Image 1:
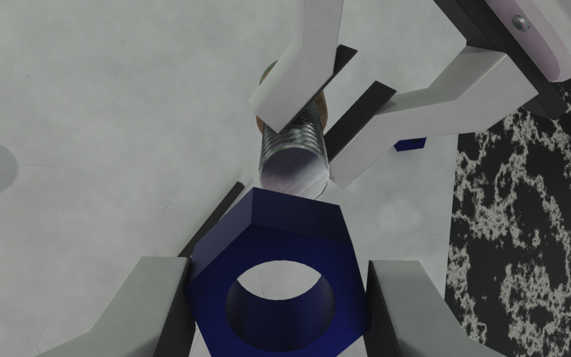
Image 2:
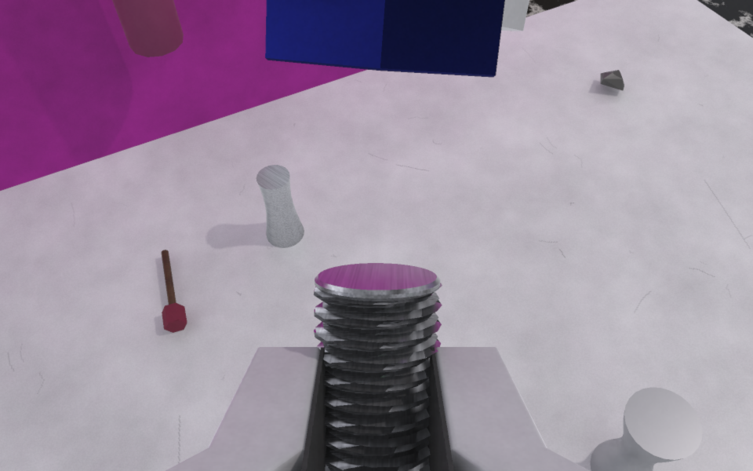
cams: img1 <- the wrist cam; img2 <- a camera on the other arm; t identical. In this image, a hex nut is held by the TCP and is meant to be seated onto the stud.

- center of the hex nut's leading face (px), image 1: (278, 260)
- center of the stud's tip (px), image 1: (294, 177)
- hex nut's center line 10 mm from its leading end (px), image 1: (279, 286)
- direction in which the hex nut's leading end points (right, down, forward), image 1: [-0.04, -0.37, 0.93]
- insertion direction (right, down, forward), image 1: [0.00, -0.49, 0.87]
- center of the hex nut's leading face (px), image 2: (381, 67)
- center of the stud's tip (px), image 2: (377, 275)
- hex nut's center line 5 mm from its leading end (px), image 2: (383, 32)
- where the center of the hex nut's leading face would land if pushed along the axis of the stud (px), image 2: (379, 267)
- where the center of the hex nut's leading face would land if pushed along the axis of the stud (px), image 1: (279, 188)
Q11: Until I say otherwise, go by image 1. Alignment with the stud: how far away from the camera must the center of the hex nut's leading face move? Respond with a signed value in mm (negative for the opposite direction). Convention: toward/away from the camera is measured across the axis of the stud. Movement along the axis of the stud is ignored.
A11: -4
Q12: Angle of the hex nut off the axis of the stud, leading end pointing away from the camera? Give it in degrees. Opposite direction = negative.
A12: +7.6
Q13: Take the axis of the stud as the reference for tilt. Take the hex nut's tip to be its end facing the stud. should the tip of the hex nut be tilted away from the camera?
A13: no
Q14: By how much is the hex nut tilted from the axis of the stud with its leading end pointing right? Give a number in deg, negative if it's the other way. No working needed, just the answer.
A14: -2.0
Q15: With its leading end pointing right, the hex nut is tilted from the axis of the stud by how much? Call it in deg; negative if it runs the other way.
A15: -2.0
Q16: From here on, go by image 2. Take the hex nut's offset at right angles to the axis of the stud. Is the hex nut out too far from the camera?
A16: Yes
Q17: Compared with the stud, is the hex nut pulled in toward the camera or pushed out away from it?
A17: Pushed out
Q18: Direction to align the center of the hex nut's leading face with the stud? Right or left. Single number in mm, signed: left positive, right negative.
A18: 0
